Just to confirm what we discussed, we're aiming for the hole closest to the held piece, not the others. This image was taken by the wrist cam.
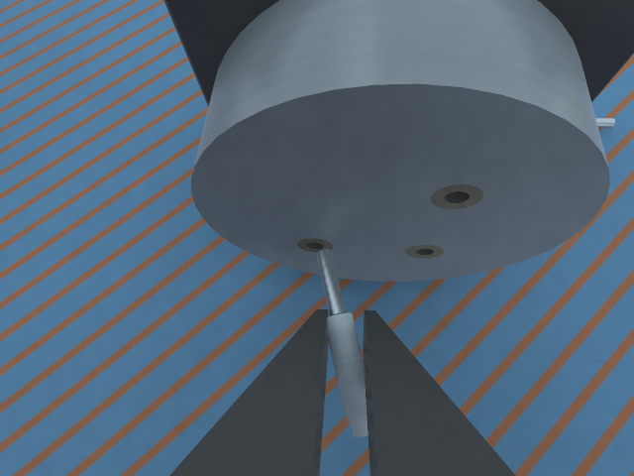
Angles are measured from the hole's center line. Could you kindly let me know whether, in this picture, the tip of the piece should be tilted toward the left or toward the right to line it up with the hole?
The tip should be tilted toward the right.
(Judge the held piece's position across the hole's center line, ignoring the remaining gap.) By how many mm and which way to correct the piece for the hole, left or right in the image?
2.3 mm left
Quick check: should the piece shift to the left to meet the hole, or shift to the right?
It should shift to the left.
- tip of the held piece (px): (323, 250)
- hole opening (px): (315, 245)
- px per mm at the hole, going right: 3.7
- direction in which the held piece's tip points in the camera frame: [-0.20, -0.90, 0.39]
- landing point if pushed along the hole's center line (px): (323, 244)
